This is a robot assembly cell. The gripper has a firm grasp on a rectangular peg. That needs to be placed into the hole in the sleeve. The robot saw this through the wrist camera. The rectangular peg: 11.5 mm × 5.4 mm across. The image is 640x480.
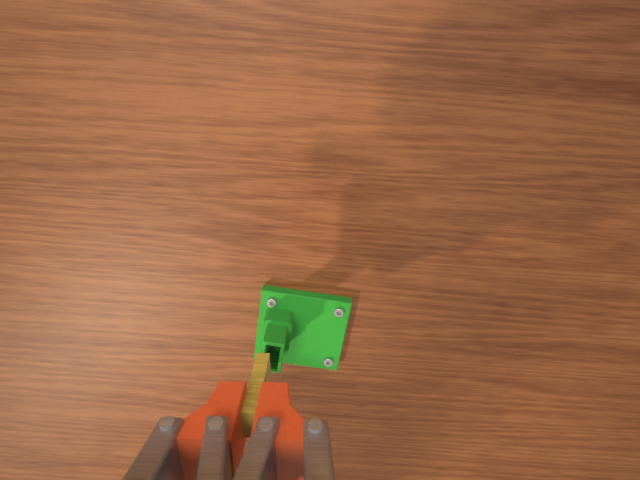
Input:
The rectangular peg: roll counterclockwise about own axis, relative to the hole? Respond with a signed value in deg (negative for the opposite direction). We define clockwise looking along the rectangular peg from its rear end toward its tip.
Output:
8.8

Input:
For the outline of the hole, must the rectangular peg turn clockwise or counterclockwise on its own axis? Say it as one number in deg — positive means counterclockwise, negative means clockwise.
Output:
-8.8

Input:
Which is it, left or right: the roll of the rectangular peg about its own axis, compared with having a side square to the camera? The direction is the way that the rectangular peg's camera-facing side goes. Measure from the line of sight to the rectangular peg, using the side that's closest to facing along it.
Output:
Left

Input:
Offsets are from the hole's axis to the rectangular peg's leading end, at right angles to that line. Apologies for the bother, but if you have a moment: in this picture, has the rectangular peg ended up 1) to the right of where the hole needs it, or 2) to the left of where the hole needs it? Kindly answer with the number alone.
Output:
2
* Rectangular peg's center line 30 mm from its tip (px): (250, 423)
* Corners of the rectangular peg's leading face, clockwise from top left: (256, 352), (269, 353), (270, 374), (258, 374)
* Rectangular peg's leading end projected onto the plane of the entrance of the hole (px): (265, 357)
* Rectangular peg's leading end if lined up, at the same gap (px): (270, 364)
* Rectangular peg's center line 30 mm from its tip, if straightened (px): (250, 422)
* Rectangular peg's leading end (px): (263, 364)
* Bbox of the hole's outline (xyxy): [263, 345, 280, 370]
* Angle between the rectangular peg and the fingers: 0.0°
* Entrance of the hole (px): (271, 358)
